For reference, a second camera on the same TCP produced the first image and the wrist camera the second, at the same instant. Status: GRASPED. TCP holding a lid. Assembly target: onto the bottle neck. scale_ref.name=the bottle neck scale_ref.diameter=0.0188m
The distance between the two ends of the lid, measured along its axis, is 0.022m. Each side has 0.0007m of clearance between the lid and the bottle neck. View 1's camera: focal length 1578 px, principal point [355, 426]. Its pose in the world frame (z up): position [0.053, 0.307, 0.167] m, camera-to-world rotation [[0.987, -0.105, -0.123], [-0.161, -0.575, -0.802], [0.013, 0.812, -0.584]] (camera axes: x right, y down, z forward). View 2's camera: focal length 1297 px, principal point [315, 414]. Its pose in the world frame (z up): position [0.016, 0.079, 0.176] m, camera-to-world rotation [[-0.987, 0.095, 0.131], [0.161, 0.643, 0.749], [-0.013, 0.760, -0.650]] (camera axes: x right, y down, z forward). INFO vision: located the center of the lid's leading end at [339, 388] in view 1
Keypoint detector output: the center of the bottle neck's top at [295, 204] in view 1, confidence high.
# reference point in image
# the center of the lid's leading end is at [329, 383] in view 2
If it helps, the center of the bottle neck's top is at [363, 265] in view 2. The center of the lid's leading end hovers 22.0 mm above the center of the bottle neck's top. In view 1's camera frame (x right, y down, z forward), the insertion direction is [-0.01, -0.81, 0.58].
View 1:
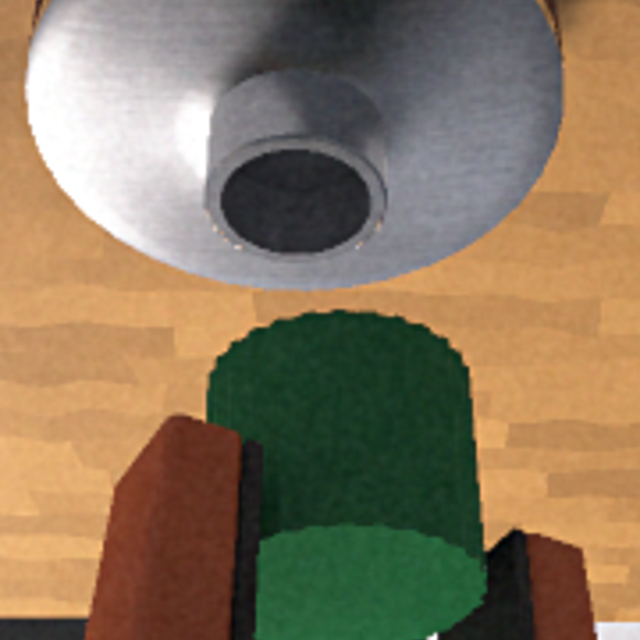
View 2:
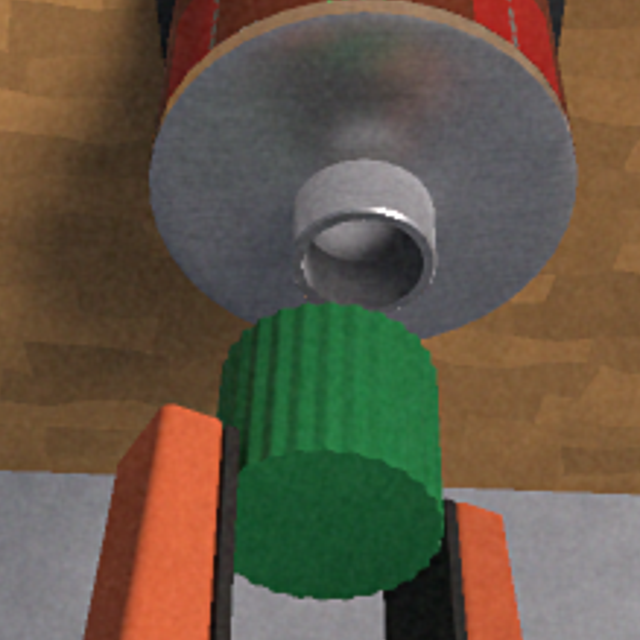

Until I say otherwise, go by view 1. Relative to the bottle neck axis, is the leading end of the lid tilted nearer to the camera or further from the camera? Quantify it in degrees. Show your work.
Leading end at [339, 388]
20 mm back along its center line: [344, 576]
If it were straight, that would be at [340, 570]
The difference has a component of 6.6 px further from the camera
At about 5.8 px/mm, that's 6.6 / 5.8 = 1.1 mm
Its tail end leans asin(1.1 / 20) = 3° that way, so its leading end points nearer to the camera
So: 3° nearer
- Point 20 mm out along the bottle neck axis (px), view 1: [294, 358]
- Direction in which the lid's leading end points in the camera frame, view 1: [-0.03, -0.84, 0.54]
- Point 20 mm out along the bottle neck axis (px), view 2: [365, 382]
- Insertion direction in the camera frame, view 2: [0.01, -0.76, 0.65]
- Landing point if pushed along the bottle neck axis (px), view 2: [330, 253]
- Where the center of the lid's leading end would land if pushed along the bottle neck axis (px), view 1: [337, 217]
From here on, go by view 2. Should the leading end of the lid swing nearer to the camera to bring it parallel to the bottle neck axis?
Yes
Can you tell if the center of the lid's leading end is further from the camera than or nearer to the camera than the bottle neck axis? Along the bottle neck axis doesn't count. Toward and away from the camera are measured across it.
Nearer
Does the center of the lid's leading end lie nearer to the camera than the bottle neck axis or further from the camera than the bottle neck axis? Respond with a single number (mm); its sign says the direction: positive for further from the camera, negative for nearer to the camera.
-2.1
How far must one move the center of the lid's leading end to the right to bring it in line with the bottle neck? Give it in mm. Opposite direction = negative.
4.2
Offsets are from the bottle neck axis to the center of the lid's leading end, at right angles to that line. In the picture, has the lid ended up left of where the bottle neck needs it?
Yes
